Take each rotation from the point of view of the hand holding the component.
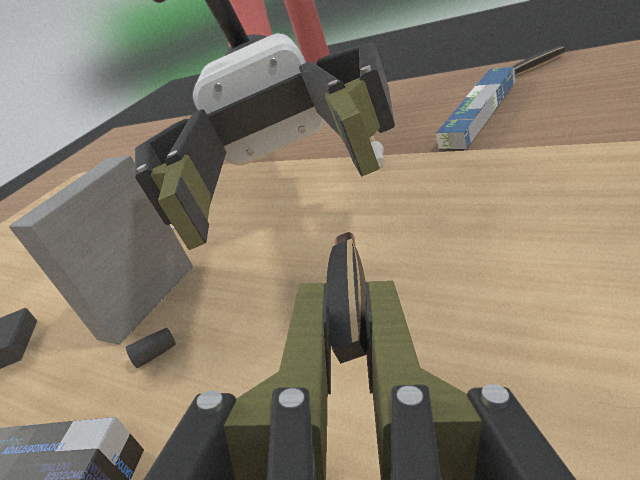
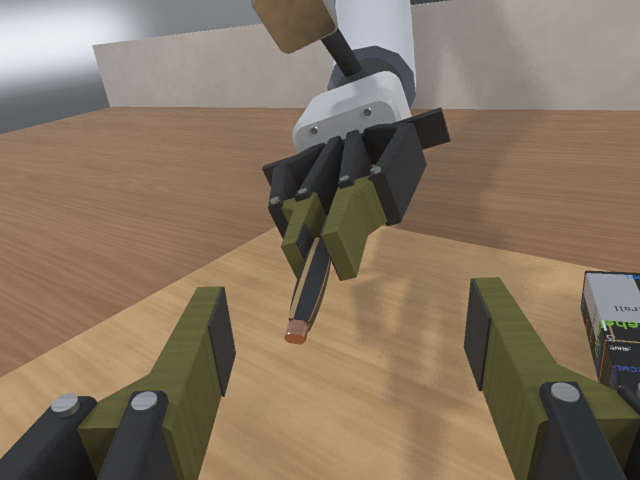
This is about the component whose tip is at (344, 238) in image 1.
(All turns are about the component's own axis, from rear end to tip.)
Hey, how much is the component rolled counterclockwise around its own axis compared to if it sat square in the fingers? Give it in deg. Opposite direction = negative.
22
